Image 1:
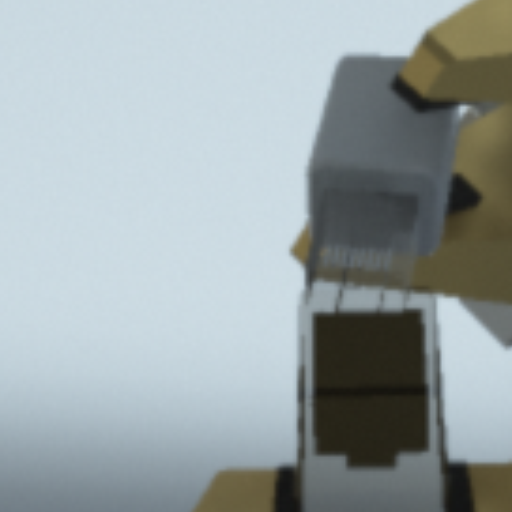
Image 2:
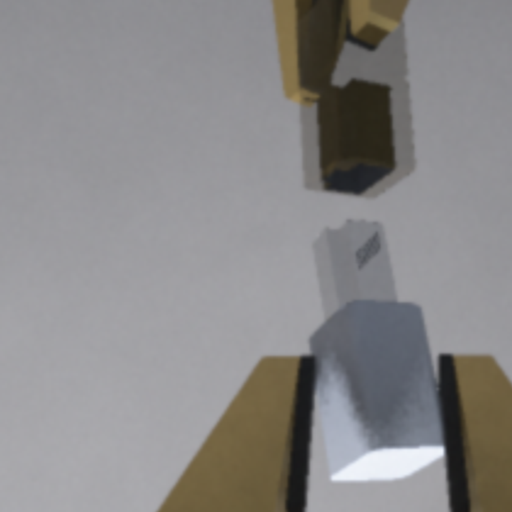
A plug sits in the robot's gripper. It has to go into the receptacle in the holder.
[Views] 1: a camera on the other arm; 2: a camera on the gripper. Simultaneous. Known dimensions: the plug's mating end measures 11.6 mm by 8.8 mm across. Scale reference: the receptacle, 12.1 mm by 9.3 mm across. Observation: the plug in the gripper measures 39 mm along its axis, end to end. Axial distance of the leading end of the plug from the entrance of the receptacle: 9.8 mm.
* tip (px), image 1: (354, 292)
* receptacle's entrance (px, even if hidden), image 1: (368, 335)
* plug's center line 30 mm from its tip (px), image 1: (389, 139)
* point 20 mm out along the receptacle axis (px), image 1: (365, 225)
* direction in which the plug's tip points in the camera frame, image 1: [-0.16, 0.70, -0.70]
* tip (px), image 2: (348, 237)
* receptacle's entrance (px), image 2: (359, 179)
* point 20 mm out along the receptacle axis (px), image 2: (366, 295)
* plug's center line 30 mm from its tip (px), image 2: (379, 410)
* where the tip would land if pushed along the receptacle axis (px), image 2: (344, 181)
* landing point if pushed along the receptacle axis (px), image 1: (355, 348)

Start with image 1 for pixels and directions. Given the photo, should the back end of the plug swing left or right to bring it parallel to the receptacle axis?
left

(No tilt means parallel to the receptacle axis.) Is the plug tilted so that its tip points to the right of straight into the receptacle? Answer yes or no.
no

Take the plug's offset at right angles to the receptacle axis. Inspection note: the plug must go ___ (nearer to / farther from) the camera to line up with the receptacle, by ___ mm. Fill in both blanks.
Nearer to, 1.9 mm

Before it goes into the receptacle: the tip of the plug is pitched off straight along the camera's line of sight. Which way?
Away from the lens

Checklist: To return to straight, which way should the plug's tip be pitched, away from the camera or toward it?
The tip should be pitched 1.8° toward the camera.

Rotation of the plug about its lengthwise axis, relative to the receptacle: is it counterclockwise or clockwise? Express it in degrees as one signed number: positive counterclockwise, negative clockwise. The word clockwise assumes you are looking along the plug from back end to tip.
0.5
